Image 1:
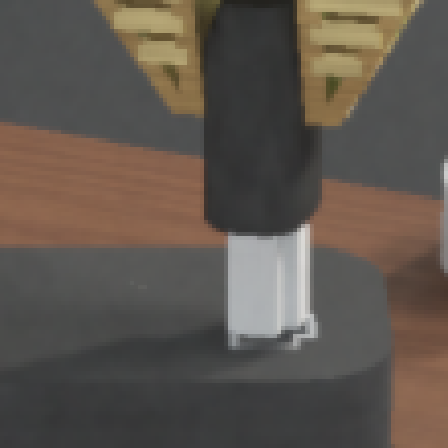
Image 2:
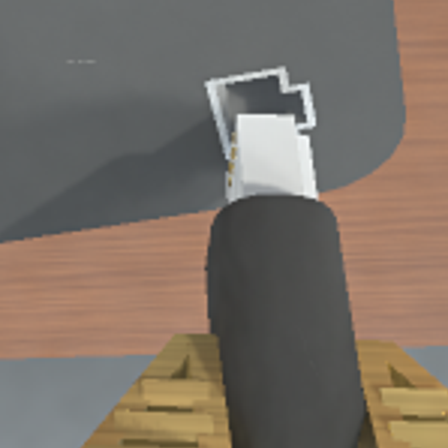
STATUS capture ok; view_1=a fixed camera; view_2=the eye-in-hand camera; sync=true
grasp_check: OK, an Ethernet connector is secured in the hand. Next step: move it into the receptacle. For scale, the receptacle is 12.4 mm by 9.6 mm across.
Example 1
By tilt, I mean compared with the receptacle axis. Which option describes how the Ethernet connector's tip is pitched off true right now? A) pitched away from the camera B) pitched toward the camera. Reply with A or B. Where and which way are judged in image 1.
B

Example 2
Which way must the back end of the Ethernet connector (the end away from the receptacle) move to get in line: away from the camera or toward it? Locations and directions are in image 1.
Toward it

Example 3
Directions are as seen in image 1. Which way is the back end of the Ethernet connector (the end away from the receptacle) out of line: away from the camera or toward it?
Away from the camera

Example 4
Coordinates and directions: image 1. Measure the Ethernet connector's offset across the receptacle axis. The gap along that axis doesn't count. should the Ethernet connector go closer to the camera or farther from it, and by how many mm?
farther from the camera, 3.2 mm

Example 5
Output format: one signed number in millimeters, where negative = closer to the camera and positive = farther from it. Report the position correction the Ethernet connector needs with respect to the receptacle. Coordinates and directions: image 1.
3.2

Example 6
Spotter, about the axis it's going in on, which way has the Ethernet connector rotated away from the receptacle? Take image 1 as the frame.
Clockwise

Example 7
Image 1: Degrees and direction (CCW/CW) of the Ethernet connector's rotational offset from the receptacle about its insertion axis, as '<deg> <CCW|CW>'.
16 CW

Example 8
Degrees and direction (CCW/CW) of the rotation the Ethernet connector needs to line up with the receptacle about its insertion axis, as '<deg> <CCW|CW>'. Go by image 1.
16 CCW
